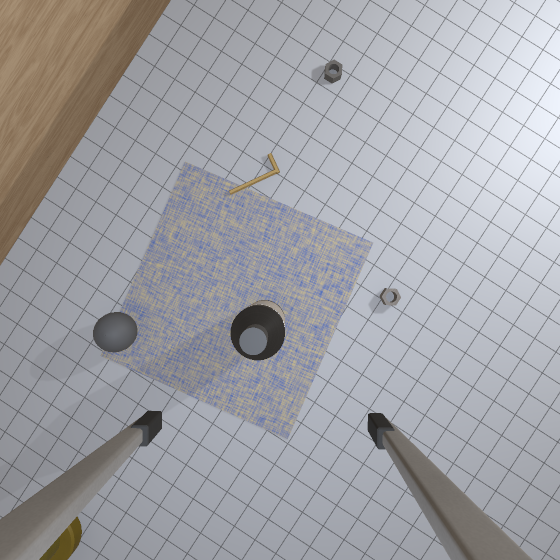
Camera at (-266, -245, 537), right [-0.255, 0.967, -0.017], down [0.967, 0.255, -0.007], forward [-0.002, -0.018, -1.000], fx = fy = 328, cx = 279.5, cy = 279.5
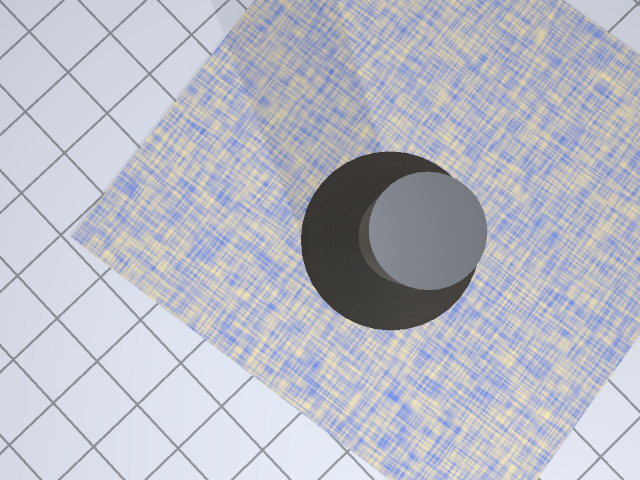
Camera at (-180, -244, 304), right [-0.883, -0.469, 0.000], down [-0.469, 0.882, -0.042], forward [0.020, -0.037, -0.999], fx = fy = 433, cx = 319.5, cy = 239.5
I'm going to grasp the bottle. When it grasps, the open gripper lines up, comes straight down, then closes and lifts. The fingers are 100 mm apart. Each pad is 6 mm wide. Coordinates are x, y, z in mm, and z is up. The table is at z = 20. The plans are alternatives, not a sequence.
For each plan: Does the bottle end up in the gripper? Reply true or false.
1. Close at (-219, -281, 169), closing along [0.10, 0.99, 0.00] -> false
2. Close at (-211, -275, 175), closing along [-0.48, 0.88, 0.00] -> false
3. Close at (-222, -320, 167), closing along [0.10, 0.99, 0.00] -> false
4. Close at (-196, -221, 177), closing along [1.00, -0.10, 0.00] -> false
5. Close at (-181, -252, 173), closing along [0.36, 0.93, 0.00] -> false
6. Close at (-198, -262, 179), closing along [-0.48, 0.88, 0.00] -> true
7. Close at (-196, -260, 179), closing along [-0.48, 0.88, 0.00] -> true
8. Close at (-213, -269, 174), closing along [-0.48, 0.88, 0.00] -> false
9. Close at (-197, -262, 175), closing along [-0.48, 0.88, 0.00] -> true
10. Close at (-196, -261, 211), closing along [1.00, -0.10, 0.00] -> false
